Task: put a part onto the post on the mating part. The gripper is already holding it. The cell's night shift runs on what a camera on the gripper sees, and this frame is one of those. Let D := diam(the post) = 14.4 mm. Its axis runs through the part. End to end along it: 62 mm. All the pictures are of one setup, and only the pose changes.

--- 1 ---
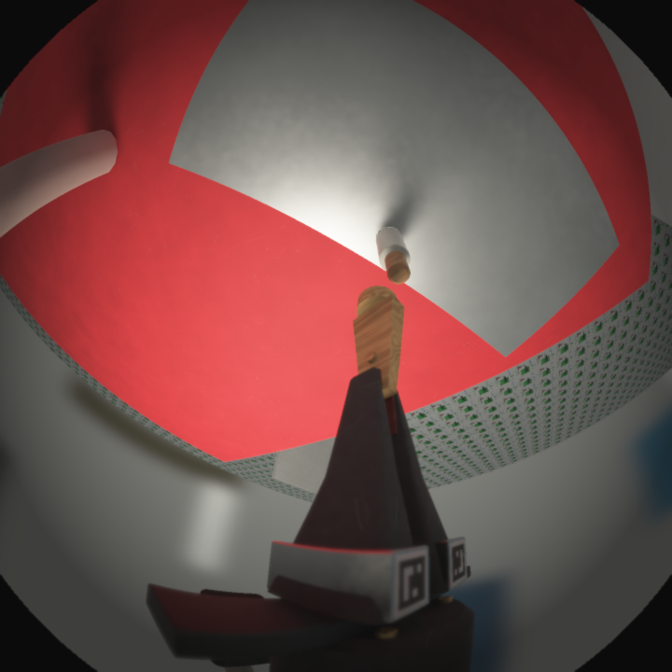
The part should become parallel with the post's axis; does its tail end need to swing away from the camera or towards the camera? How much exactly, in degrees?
1.4° towards
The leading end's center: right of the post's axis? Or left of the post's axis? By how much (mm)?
15.2 mm left
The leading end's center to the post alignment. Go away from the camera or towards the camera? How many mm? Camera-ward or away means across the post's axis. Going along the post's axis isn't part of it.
5.3 mm towards
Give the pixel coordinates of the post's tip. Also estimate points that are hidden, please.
[399, 275]

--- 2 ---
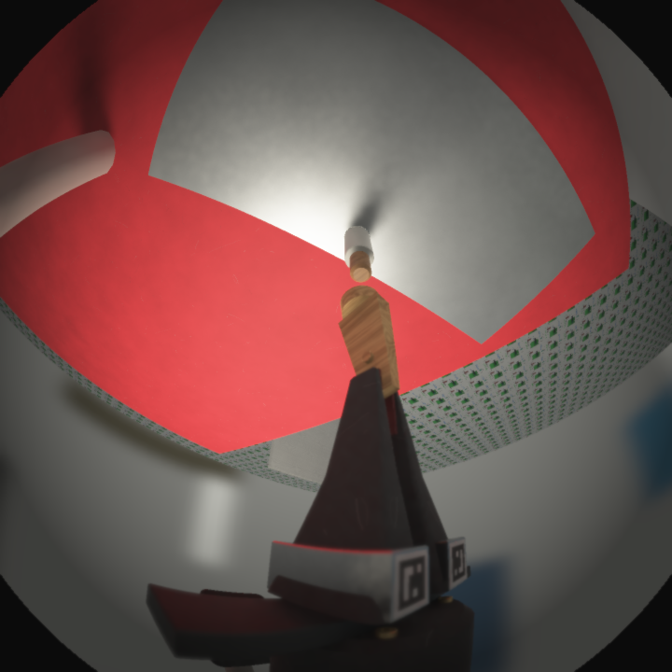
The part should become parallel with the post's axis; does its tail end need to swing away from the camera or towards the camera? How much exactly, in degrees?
0.6° away
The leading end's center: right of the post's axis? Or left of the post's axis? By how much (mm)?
1.9 mm left
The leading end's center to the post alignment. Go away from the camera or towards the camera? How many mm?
0.8 mm towards
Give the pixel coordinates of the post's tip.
[361, 274]

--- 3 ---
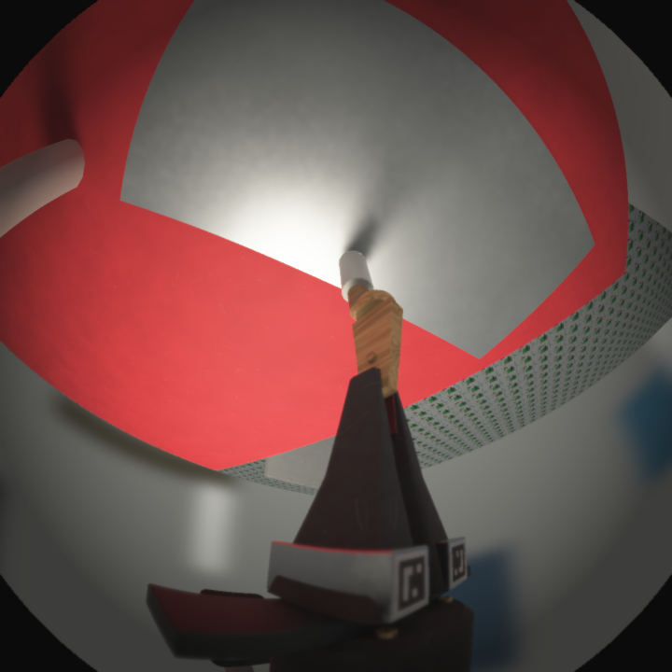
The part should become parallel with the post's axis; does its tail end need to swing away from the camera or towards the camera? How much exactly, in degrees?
6.0° away
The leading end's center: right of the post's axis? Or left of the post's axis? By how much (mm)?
9.1 mm right
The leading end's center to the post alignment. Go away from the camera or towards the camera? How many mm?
4.8 mm away
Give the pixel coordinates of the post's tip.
[362, 314]

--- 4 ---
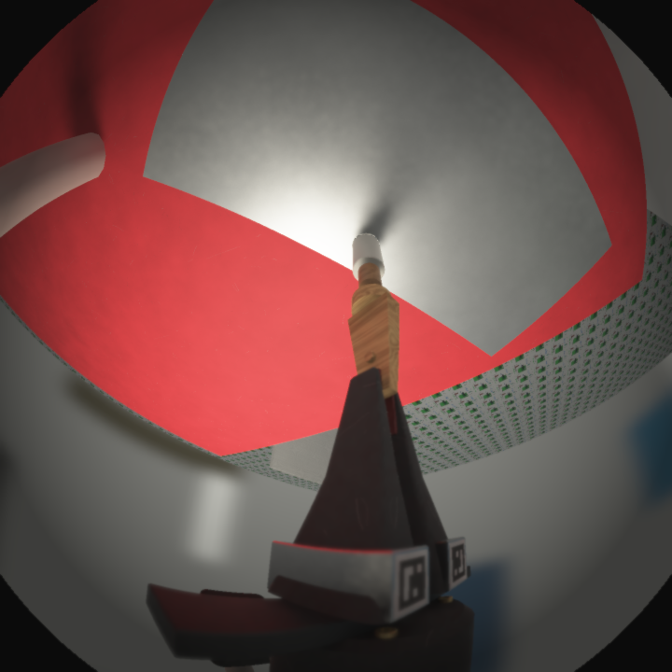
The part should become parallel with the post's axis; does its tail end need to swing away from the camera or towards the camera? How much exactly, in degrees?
0.0°
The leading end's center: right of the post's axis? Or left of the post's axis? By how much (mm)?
0.0 mm
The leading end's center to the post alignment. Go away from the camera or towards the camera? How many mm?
0.0 mm
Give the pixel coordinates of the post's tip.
[370, 290]

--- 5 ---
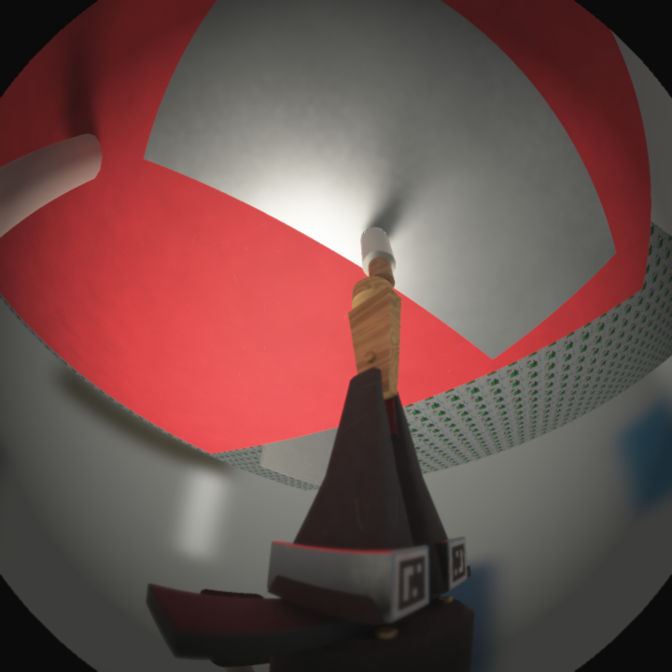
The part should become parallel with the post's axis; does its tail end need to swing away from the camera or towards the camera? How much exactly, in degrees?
6.1° towards
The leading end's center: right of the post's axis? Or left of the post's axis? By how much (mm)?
5.9 mm left
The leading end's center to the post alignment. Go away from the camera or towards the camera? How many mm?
0.1 mm towards
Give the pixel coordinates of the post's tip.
[382, 285]

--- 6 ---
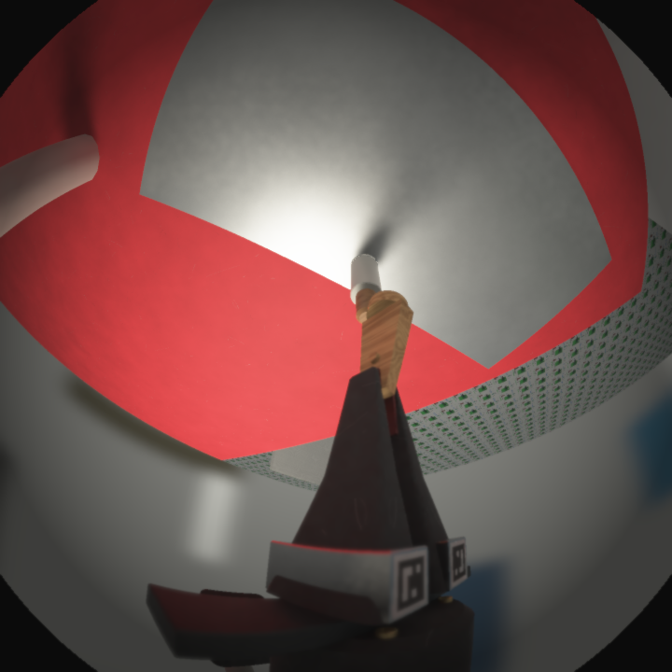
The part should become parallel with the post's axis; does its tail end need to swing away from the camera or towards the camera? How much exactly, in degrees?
5.3° away
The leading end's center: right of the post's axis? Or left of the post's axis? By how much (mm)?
12.7 mm right
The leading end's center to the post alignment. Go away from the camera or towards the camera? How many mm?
8.5 mm away
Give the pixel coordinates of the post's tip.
[368, 318]

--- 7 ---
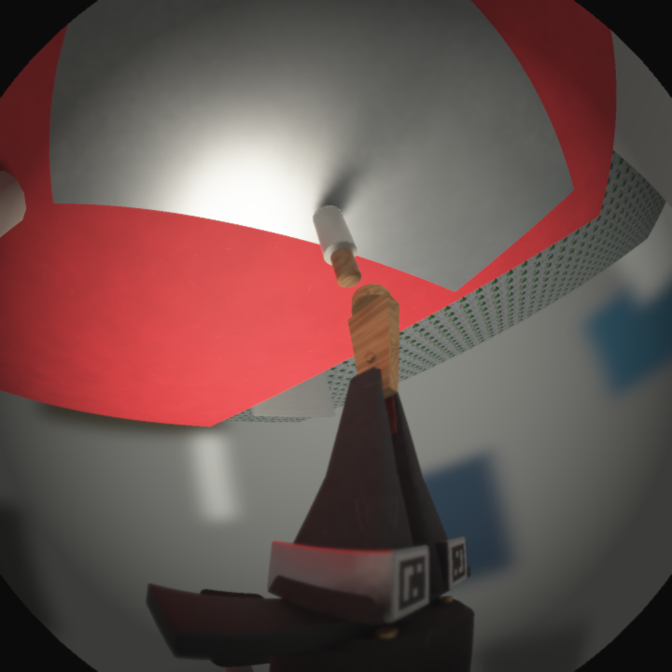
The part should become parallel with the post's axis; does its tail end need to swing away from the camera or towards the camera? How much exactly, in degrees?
21.7° away
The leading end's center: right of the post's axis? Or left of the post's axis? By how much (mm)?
7.6 mm right
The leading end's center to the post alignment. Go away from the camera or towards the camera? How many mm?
6.3 mm towards
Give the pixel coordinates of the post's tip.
[350, 281]

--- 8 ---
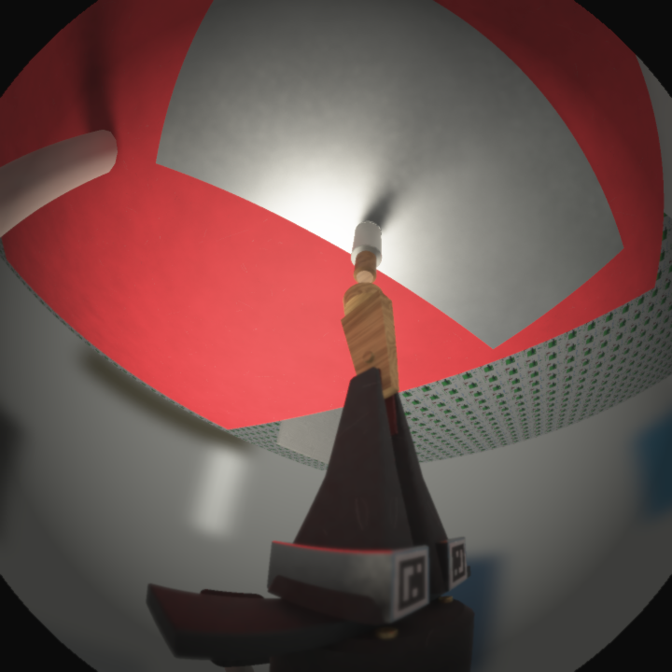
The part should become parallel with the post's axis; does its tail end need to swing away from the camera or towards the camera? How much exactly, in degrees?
3.5° away
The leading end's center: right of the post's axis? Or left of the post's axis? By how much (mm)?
0.2 mm right
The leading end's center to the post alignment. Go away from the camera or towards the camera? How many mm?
0.1 mm away
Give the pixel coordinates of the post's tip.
[364, 277]
